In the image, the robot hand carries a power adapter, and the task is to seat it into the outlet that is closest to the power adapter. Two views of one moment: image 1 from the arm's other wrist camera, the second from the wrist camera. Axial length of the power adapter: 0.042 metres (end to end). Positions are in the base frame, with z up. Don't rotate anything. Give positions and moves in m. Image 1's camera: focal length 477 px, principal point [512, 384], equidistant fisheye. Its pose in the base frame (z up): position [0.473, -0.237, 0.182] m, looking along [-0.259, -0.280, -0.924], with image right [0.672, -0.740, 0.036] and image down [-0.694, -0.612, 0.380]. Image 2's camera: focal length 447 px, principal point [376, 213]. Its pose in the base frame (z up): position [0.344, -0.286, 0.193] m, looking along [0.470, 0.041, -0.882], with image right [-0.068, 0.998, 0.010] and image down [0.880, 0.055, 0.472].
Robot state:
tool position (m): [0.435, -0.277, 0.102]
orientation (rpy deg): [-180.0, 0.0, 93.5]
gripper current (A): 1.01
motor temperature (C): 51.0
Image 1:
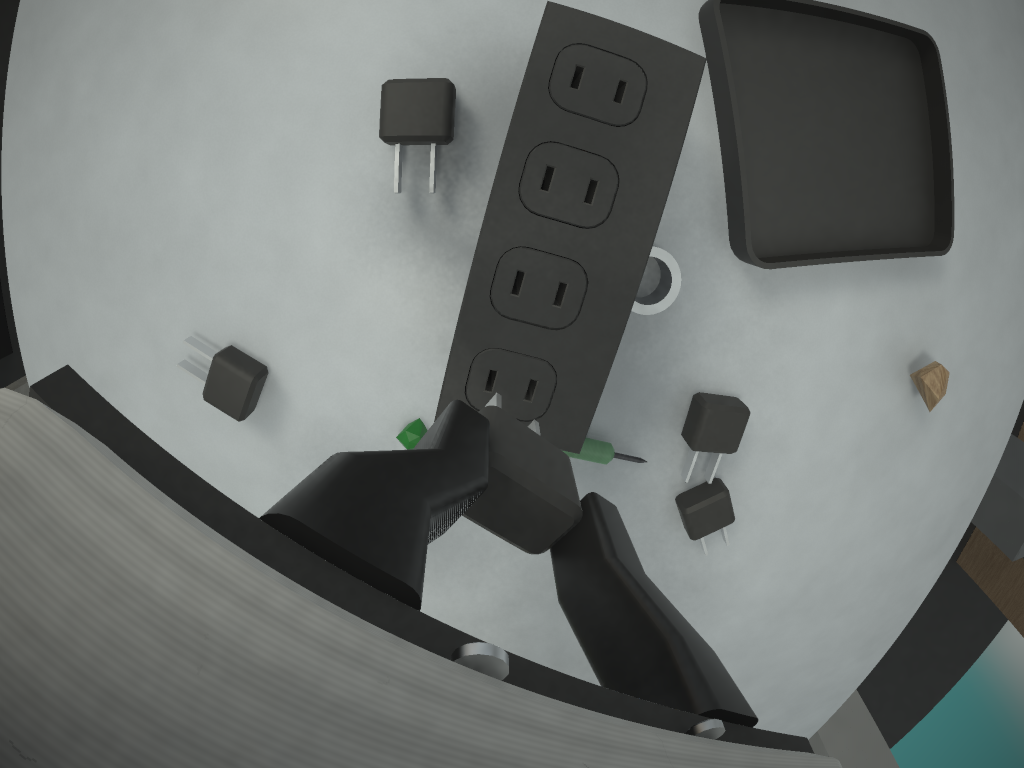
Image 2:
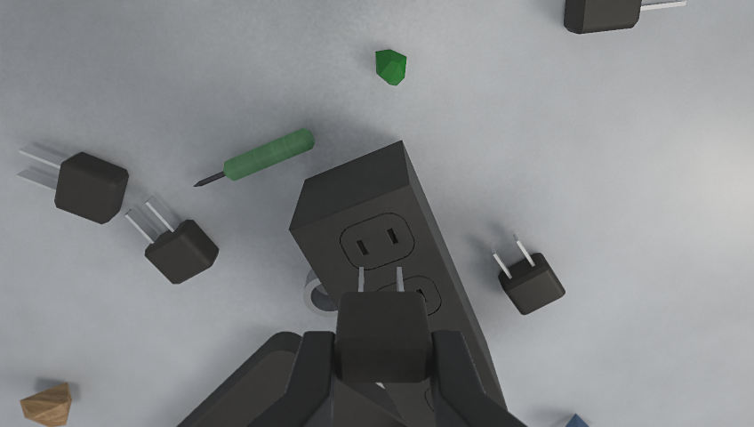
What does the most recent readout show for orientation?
[-180.0, 0.0, 93.5]
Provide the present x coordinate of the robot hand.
0.435
